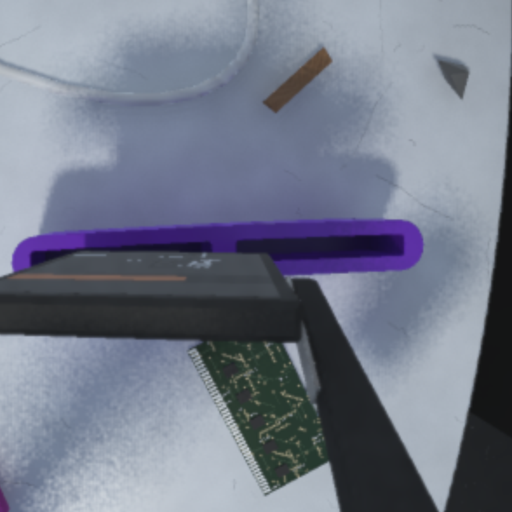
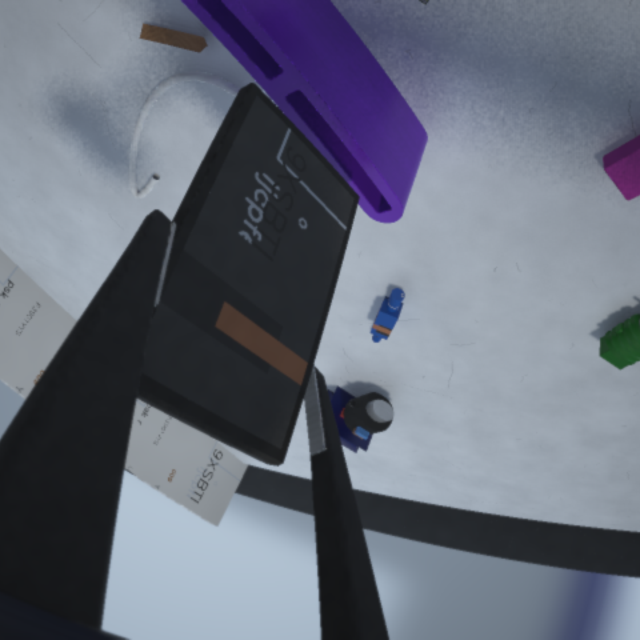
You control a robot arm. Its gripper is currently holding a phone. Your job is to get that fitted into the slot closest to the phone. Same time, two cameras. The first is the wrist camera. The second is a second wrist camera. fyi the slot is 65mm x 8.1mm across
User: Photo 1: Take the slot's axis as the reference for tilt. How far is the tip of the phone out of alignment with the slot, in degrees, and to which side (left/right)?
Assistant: 9 degrees, right

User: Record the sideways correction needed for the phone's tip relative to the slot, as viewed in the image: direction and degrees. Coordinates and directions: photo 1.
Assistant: Left, 9°

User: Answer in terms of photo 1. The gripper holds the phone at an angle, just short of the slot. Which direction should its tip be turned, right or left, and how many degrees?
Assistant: Left, 9 degrees

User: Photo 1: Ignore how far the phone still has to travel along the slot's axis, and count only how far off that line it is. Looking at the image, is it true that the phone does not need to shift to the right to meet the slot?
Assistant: Yes

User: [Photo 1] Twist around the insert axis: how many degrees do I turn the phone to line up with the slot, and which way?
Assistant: 3°, counterclockwise
